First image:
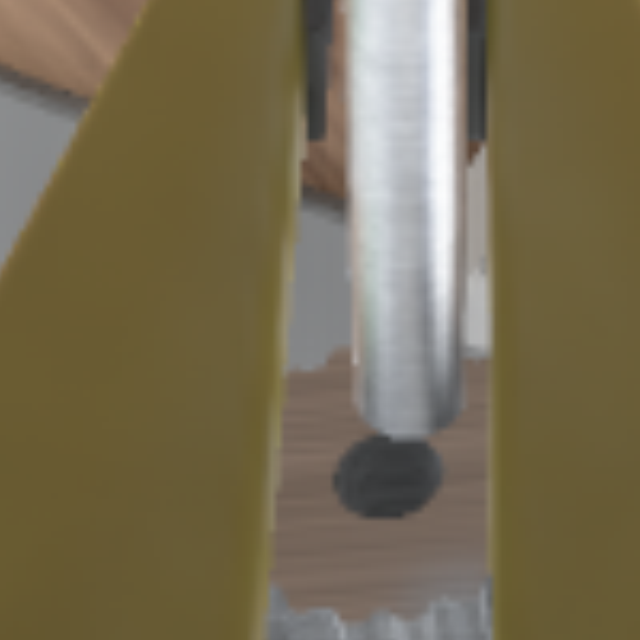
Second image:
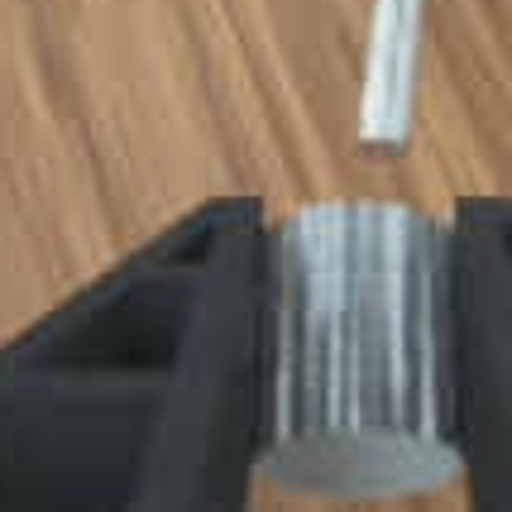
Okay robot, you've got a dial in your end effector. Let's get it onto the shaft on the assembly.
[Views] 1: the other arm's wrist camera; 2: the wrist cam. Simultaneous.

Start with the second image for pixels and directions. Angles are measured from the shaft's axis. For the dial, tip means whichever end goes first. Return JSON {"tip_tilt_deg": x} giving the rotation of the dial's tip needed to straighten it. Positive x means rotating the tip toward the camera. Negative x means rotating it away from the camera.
{"tip_tilt_deg": 2}
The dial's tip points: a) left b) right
a
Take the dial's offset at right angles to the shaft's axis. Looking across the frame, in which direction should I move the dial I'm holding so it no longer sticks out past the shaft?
To the right.
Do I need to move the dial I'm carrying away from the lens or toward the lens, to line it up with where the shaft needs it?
I need to move it toward the lens.
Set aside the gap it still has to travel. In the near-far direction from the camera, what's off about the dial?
It's too far from the camera.
